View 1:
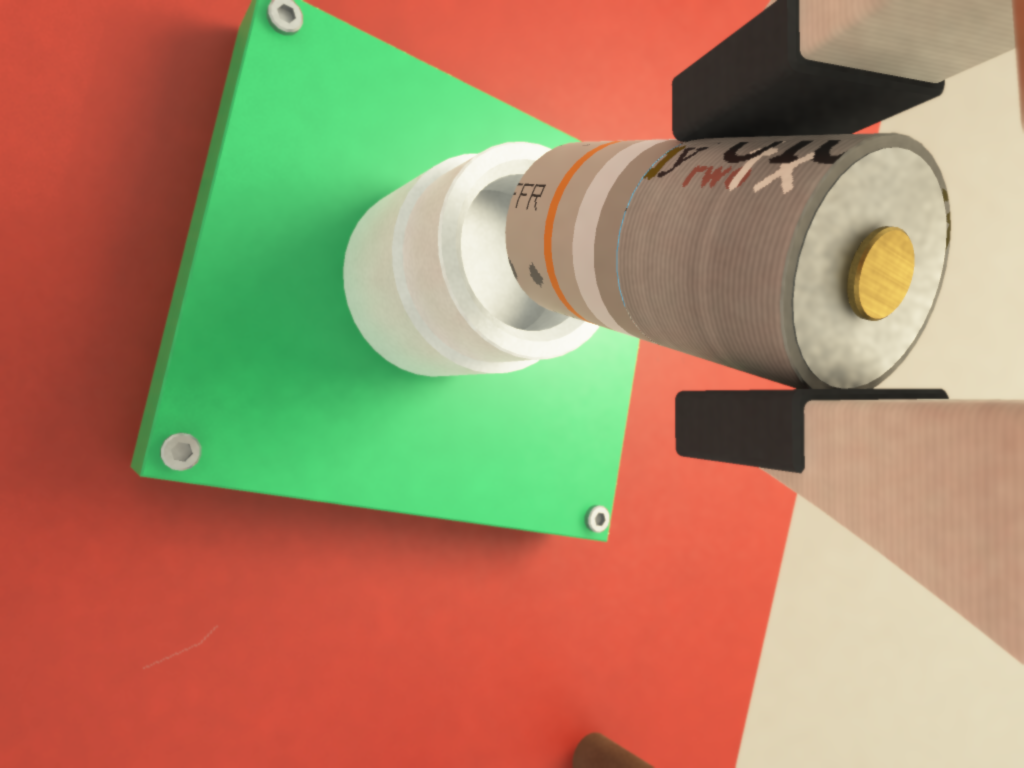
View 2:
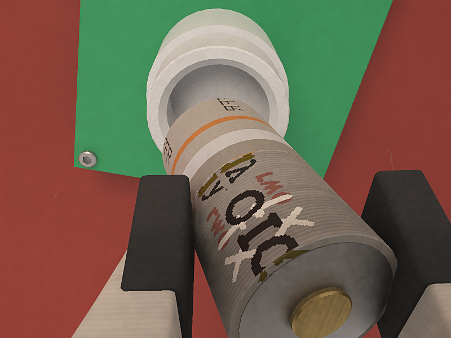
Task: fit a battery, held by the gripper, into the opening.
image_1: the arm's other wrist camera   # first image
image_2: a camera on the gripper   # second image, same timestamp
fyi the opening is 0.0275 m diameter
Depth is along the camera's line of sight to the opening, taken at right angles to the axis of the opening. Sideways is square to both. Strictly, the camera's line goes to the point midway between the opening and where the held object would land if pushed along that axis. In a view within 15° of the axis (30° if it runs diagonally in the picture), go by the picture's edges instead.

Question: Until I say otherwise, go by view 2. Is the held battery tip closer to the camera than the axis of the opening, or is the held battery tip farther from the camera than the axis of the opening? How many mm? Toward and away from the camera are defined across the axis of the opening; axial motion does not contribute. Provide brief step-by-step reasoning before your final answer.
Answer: View 2: leading end at (216, 149), opening at (218, 118)
View 1: leading end at (576, 230), opening at (536, 250)
Let g be the gap along the axis, d the offset away from view 2's camera, and s the offset to the right in view 2
s ≈ -0.6 mm
In view 2 it looks 7.4 mm out along the axis: 0.4 g + 0.92 d + 0.01 s = 7.4
In view 1 it looks 6.8 mm out along the axis: 0.58 g - 0.77 d - 0.27 s = 6.8
Solving: g = 14.0 mm, d = 1.9 mm
Final answer: 1.9 mm farther
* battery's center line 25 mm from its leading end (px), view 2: (254, 209)
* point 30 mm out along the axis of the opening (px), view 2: (220, 177)
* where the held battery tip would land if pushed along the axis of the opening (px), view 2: (216, 125)
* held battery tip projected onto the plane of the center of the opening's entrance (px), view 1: (526, 246)
